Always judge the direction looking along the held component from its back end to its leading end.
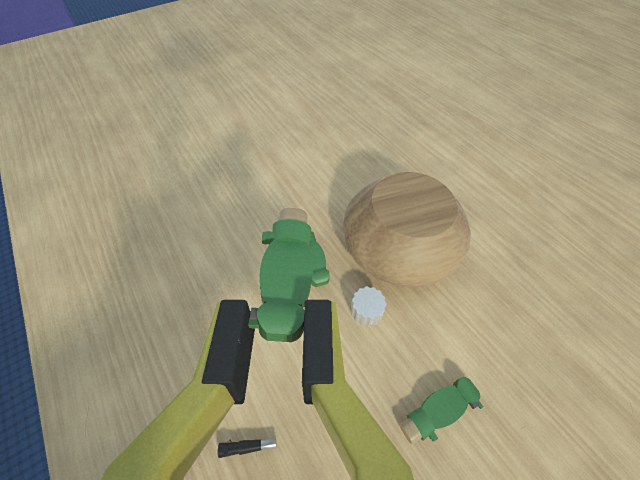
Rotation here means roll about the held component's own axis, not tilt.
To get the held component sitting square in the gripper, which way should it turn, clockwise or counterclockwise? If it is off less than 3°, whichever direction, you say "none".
counterclockwise
